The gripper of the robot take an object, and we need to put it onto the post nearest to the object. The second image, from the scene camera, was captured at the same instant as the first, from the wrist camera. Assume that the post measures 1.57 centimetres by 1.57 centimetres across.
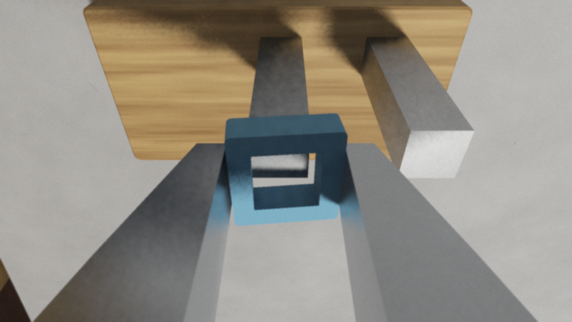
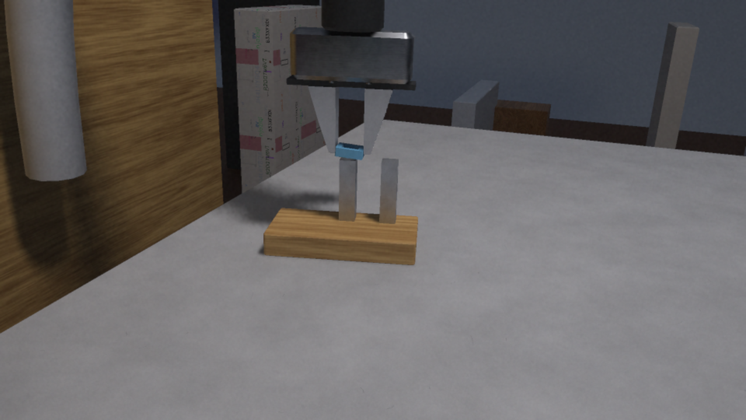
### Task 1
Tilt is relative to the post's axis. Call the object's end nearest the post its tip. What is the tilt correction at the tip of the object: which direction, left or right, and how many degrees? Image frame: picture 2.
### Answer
Right, 5.8°
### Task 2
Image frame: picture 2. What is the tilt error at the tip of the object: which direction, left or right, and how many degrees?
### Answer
Left, 5.8°
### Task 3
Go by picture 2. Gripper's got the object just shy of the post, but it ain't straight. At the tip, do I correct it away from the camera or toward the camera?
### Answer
Away
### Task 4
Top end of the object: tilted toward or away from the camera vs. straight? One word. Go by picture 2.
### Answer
away
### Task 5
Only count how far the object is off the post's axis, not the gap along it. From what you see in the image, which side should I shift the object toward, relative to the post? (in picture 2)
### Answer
The left
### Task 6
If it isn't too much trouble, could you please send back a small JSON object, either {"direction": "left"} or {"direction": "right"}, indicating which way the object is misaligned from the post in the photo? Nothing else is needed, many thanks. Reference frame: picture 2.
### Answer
{"direction": "right"}
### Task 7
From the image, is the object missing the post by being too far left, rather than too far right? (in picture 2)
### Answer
No
